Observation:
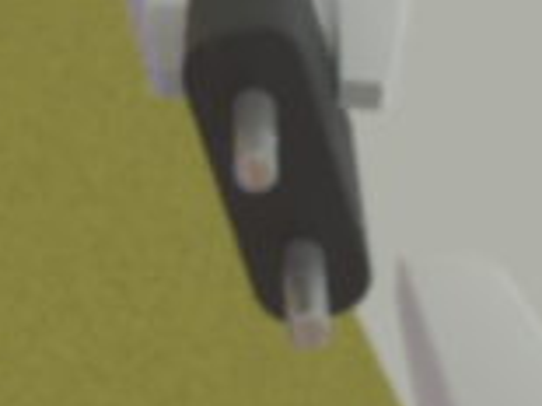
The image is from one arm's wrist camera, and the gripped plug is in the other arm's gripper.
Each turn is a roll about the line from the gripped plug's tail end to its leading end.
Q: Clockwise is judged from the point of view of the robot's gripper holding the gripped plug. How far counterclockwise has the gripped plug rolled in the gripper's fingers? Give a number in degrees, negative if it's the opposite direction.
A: -21
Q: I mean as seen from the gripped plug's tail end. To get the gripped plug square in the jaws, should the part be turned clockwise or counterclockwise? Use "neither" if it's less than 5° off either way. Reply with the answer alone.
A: counterclockwise
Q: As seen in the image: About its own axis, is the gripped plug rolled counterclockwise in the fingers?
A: yes
